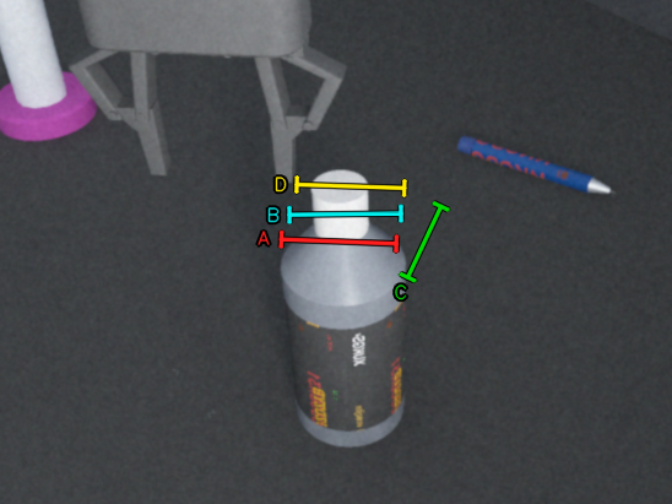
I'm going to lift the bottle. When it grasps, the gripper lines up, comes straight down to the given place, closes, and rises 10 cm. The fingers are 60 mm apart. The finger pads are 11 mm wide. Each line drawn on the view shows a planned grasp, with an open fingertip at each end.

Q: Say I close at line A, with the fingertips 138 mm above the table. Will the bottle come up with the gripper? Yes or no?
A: Yes
